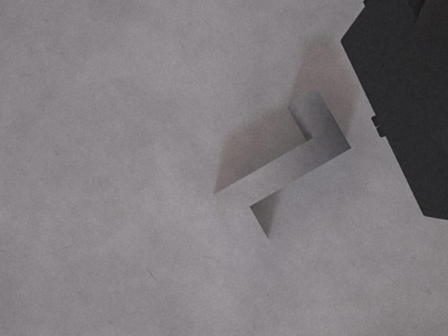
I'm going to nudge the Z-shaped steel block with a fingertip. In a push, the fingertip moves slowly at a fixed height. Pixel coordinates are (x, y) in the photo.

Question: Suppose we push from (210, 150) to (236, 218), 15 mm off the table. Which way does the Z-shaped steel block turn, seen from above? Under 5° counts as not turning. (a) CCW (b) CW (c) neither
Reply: a
